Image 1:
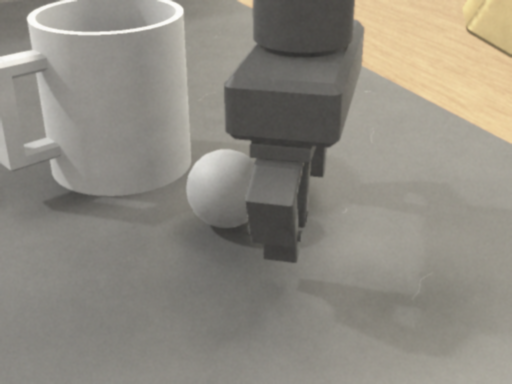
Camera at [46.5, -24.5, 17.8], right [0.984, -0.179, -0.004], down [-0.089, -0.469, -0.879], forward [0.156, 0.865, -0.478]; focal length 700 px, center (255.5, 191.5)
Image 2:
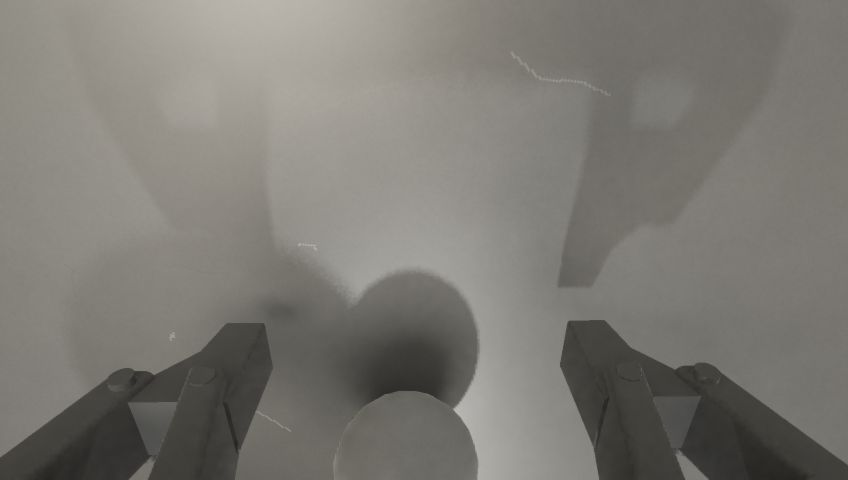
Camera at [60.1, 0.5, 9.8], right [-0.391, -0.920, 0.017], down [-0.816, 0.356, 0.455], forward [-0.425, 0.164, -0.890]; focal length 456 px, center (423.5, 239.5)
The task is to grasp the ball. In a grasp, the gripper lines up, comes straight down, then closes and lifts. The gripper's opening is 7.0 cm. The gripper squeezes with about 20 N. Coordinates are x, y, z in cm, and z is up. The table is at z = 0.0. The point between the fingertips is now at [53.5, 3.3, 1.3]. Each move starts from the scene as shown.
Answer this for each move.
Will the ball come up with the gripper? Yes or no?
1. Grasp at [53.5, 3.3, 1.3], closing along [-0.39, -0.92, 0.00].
No
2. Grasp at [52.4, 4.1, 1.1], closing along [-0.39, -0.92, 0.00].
No
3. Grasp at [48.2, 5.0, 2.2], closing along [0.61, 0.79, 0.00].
No
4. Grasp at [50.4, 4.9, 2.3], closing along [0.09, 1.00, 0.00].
Yes
